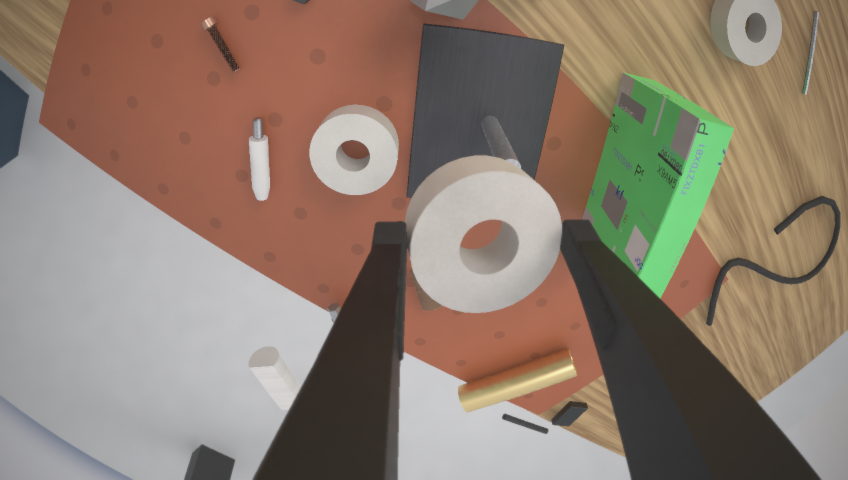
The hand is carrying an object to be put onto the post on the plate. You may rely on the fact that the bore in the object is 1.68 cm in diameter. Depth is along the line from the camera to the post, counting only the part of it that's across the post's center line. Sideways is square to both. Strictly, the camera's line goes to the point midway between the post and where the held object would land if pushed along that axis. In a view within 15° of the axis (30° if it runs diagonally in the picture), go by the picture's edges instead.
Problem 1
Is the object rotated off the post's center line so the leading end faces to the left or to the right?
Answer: Left

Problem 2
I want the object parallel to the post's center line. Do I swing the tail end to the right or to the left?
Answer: Left

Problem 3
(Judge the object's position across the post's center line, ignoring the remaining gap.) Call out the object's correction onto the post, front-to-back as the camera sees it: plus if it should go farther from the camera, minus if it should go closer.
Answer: +6.4 mm

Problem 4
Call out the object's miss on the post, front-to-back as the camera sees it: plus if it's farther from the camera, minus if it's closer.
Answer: -6.4 mm

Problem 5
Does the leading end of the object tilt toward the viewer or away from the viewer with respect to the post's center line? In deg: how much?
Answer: Away, 5°

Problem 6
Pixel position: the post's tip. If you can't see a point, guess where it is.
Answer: (510, 169)

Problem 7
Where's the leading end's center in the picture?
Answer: (475, 224)

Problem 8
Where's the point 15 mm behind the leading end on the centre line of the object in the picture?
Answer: (489, 247)

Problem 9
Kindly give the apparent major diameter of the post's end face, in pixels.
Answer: 22 px

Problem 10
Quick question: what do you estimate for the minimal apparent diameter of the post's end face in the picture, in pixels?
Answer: 20 px

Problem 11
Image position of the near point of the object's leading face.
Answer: (451, 161)

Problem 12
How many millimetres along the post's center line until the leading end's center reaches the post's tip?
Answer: 39.5 mm

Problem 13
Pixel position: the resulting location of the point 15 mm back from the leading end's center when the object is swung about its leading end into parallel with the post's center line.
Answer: (481, 254)

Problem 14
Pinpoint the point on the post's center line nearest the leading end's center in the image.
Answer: (533, 224)

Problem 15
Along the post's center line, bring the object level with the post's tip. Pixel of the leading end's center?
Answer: (463, 168)
